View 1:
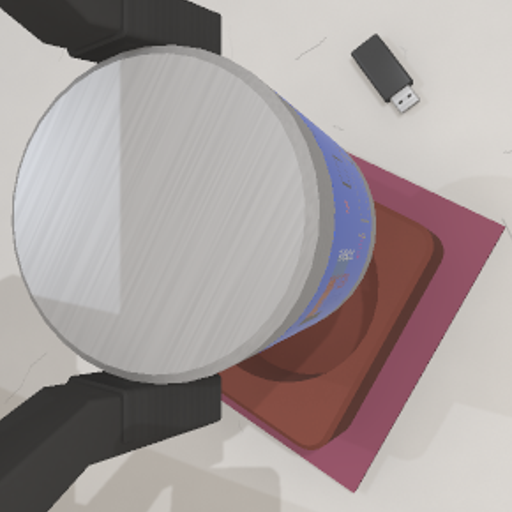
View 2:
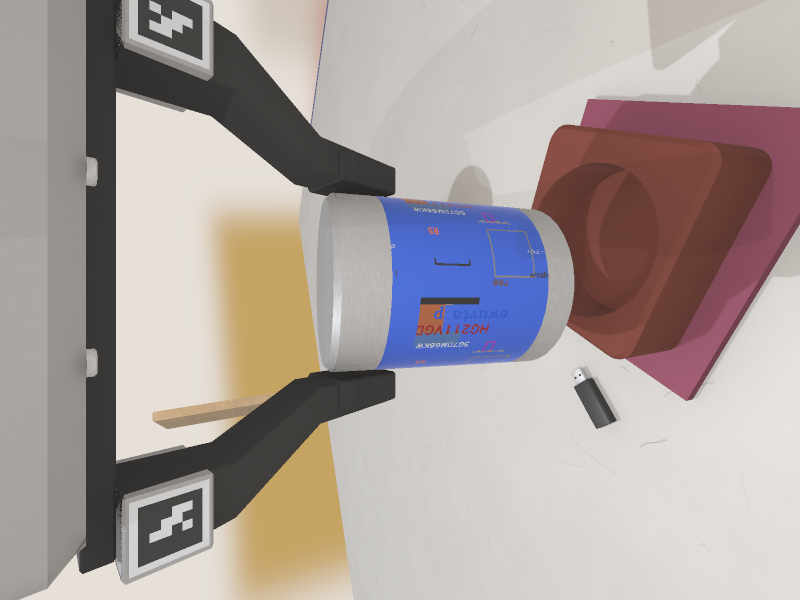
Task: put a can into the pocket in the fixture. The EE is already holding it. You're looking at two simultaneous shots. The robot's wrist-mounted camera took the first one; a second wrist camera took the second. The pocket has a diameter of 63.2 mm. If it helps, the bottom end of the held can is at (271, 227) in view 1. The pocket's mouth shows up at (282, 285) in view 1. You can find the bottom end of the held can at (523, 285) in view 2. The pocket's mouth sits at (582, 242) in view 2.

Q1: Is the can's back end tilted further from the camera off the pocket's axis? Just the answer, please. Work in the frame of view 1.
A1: No

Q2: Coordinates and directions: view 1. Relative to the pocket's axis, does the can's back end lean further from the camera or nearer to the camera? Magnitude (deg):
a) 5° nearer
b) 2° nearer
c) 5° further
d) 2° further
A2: a

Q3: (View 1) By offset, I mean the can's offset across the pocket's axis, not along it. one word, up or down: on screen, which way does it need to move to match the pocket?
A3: down

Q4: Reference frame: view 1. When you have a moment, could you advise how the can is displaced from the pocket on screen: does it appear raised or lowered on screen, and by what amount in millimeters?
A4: Raised, 17.1 mm

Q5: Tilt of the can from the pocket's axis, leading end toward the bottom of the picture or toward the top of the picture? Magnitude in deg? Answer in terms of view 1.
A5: Up, 3°

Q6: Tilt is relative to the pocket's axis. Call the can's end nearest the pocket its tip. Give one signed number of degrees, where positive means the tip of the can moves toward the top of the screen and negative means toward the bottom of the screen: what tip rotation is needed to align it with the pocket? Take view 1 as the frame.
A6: -3

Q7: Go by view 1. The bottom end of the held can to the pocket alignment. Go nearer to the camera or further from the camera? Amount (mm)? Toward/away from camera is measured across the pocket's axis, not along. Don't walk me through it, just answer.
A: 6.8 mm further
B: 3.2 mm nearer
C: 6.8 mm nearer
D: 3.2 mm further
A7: D

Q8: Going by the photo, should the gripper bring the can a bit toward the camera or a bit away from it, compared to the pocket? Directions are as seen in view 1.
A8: A bit away from the camera, 3.2 mm.
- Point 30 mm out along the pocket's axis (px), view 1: (247, 283)
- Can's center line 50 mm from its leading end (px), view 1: (209, 220)
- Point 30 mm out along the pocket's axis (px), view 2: (525, 243)
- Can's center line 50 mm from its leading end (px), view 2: (407, 284)
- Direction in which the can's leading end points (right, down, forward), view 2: [0.96, 0.00, 0.30]
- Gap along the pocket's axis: 27.3 mm
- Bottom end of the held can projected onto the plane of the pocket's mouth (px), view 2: (573, 282)
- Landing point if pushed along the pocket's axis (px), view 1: (300, 235)
